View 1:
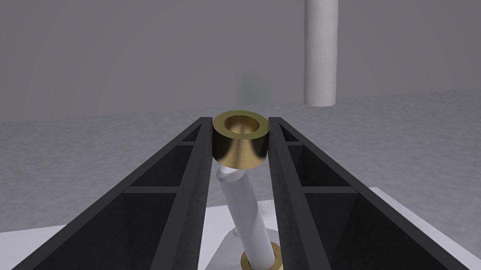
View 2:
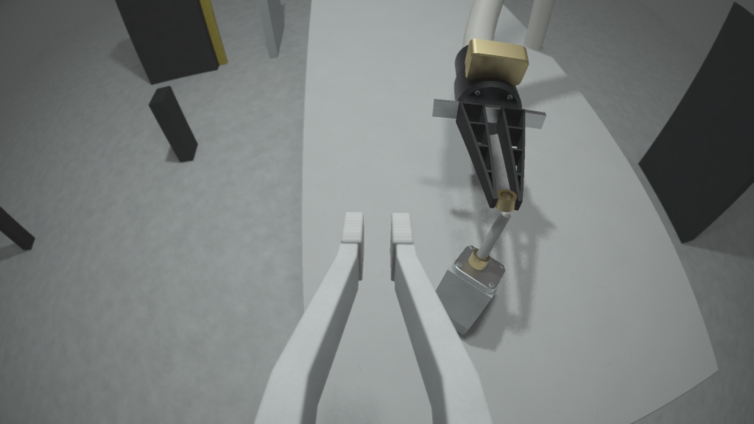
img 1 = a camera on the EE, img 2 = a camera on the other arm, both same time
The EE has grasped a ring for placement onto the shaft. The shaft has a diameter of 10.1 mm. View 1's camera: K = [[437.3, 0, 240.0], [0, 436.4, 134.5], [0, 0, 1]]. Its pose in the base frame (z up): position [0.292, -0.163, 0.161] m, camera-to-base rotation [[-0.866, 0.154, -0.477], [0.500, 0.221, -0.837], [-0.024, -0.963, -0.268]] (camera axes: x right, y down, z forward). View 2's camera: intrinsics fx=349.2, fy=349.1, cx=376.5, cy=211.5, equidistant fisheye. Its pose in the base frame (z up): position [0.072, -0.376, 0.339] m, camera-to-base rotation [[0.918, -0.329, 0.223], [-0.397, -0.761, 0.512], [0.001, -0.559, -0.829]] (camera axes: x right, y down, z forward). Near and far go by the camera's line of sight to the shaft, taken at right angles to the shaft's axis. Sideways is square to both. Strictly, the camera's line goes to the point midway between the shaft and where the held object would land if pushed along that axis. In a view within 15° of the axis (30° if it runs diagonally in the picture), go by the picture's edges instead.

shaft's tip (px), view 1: (229, 166)
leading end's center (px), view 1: (239, 153)
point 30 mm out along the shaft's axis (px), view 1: (201, 88)
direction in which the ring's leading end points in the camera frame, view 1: [-0.07, 0.84, 0.53]
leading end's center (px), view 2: (504, 205)
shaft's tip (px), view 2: (506, 212)
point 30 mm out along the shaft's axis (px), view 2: (523, 181)
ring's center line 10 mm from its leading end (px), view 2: (506, 195)
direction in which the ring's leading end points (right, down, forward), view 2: [0.05, 0.78, 0.63]
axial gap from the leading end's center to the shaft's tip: 5 mm
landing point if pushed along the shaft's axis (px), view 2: (502, 210)
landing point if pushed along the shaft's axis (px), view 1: (242, 164)

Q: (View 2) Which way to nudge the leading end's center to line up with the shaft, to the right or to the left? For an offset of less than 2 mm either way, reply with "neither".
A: right

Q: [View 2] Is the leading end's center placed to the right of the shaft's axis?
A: no

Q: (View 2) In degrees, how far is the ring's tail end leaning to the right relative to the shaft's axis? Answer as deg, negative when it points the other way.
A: -13

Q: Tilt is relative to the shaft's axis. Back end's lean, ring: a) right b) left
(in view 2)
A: b

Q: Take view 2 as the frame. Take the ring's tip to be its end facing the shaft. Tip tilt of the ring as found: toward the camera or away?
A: As found, the tip is tilted 13° away from the camera.

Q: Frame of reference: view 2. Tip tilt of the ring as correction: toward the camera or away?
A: As correction, the tip should be tilted 13° toward the camera.

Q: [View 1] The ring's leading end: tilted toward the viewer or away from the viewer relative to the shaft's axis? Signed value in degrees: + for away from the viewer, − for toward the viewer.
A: -1
